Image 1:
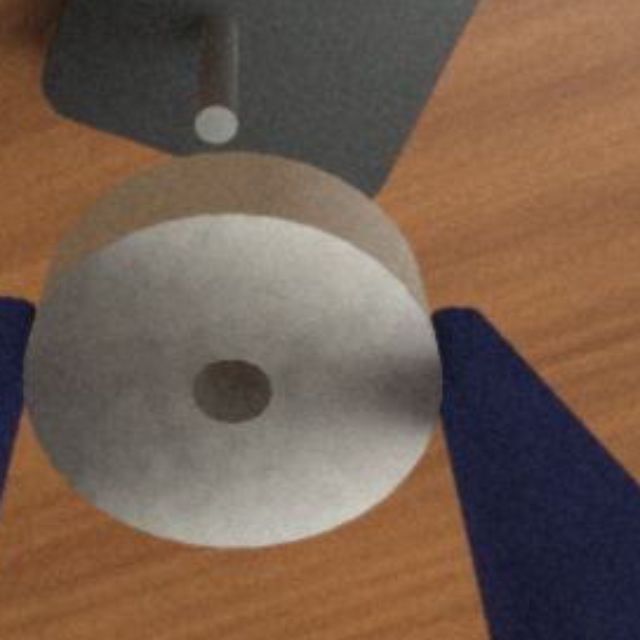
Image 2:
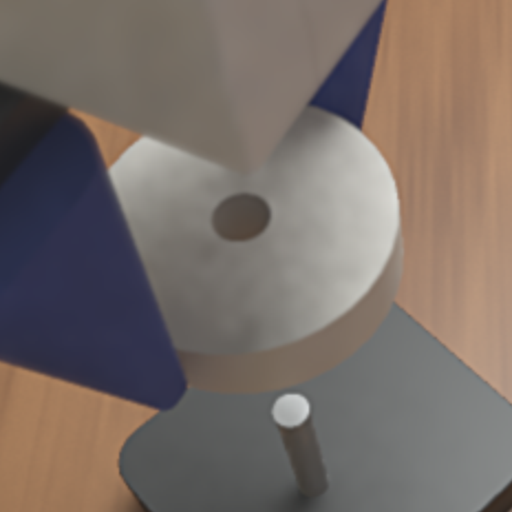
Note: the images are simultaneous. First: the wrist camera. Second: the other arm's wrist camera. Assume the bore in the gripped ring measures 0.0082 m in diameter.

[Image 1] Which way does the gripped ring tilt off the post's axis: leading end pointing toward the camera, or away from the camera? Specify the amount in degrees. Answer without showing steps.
away, 0.3°
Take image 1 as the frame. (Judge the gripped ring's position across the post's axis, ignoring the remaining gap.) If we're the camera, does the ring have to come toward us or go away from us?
away from us
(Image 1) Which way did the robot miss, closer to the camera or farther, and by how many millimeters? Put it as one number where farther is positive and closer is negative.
-0.7 mm
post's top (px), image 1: [216, 125]
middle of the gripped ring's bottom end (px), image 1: [233, 315]
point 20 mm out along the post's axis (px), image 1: [212, 206]
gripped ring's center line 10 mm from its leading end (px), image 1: [232, 384]
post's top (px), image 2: [290, 410]
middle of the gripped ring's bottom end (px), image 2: [255, 263]
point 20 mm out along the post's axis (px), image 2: [272, 352]
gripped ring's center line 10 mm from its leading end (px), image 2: [242, 221]
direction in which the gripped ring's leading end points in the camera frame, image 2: [0.04, 0.50, 0.86]
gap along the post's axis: 40.7 mm
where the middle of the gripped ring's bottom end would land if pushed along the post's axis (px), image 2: [295, 395]
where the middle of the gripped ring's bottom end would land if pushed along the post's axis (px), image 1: [235, 121]
